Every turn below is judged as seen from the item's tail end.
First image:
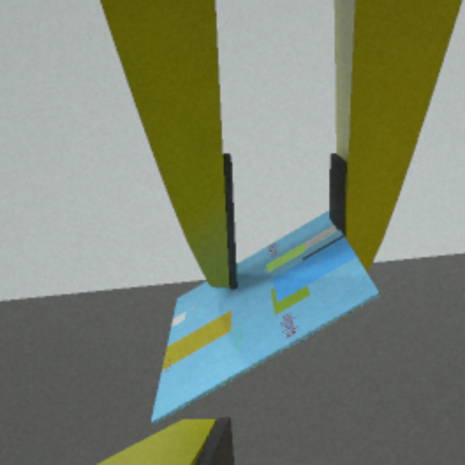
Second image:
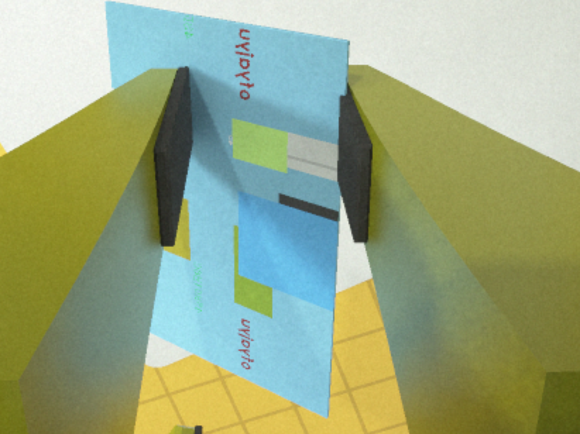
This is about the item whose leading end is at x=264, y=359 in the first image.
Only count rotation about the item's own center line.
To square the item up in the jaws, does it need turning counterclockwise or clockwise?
Counterclockwise
